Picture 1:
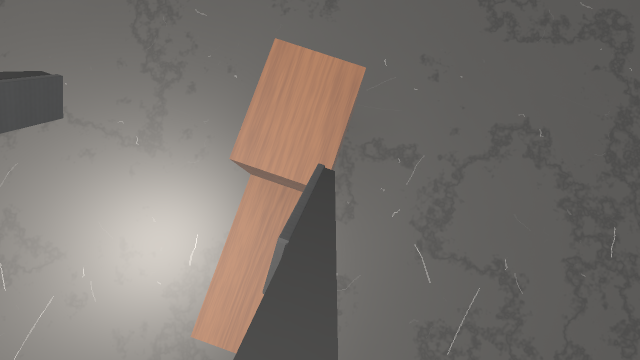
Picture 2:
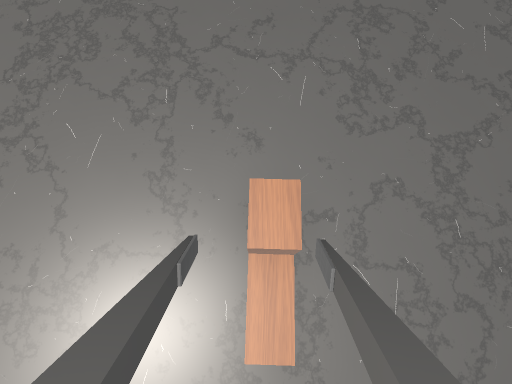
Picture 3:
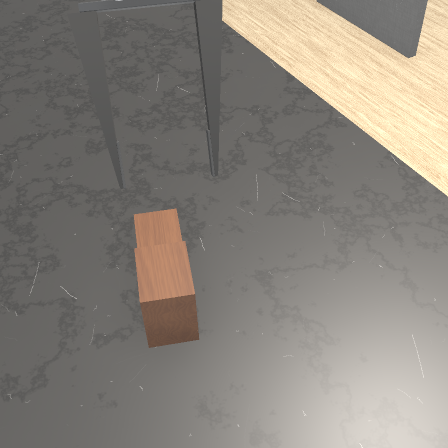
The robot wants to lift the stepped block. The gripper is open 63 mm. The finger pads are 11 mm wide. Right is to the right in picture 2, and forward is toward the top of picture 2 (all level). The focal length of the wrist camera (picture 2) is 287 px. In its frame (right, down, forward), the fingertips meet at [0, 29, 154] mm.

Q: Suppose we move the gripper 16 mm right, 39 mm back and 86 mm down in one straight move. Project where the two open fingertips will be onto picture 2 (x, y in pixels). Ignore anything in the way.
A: [237, 307] and [317, 309]

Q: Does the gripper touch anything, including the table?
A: No

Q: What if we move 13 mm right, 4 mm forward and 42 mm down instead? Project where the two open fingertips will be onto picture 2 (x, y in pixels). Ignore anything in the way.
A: [229, 245] and [321, 248]

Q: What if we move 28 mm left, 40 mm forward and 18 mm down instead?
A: [163, 182] and [262, 185]
